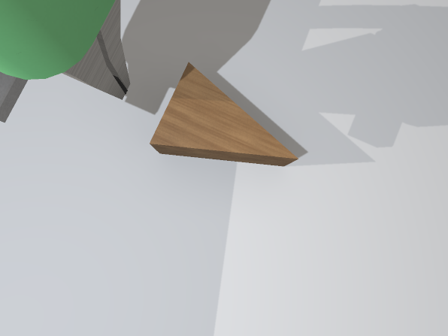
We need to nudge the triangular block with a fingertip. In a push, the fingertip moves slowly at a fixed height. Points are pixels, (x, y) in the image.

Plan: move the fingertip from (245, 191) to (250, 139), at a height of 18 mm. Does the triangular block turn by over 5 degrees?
Yes
